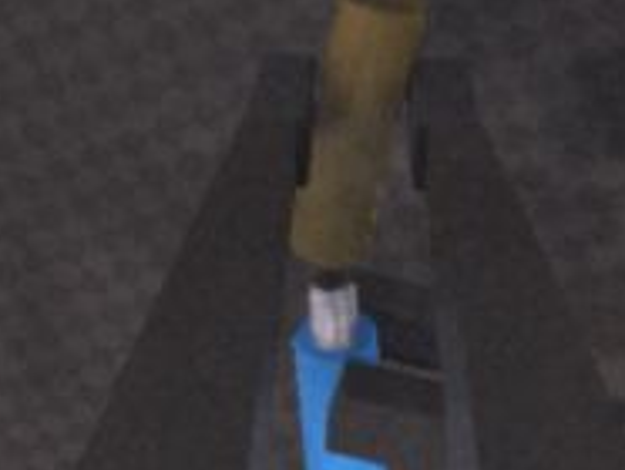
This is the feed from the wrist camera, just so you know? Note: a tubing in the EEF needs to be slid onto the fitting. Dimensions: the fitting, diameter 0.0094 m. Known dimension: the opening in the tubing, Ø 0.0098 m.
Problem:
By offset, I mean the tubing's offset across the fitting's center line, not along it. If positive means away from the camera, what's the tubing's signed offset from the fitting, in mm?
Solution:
+1.7 mm
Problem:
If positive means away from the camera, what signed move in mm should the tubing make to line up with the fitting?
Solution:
-1.7 mm
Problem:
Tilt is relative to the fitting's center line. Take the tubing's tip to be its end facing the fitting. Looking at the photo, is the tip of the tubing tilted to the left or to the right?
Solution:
To the left.
